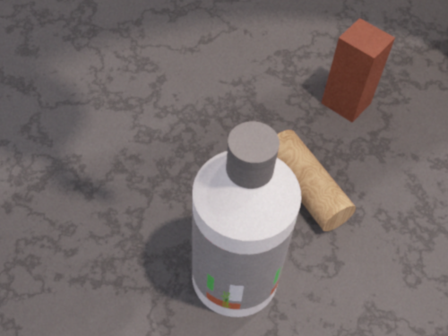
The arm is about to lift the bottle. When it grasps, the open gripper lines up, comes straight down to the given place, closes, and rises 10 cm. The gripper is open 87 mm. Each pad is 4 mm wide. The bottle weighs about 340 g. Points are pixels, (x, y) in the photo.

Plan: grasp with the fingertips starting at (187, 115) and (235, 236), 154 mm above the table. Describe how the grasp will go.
The fingers miss it, and close on air.
